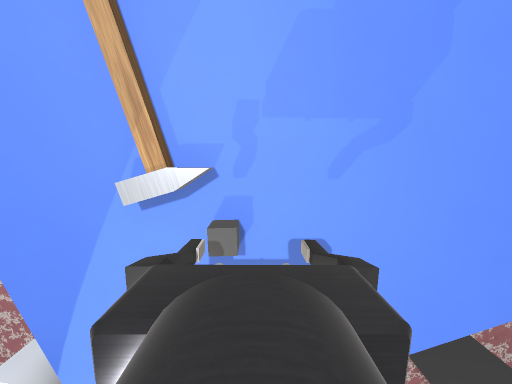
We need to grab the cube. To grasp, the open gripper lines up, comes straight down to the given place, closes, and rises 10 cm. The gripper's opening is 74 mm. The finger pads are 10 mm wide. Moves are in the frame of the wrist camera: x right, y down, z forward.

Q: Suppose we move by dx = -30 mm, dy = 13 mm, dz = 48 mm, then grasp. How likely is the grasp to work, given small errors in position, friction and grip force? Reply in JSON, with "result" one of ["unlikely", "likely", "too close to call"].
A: {"result": "likely"}

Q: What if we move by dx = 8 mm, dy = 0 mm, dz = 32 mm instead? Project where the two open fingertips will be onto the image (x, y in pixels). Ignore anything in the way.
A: (222, 236) and (302, 236)

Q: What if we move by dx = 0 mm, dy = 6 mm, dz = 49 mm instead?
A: (217, 239) and (290, 239)

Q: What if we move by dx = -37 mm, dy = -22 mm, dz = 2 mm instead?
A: (158, 216) and (253, 216)

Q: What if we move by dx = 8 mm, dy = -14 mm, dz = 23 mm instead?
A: (221, 223) and (304, 223)

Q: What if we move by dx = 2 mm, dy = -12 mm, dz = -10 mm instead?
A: (203, 233) and (306, 233)

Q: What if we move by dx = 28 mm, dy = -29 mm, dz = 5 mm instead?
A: (241, 207) and (334, 208)

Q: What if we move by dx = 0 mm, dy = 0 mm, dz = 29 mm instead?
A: (213, 237) and (293, 237)

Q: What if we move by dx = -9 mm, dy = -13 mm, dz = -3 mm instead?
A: (192, 229) and (290, 230)
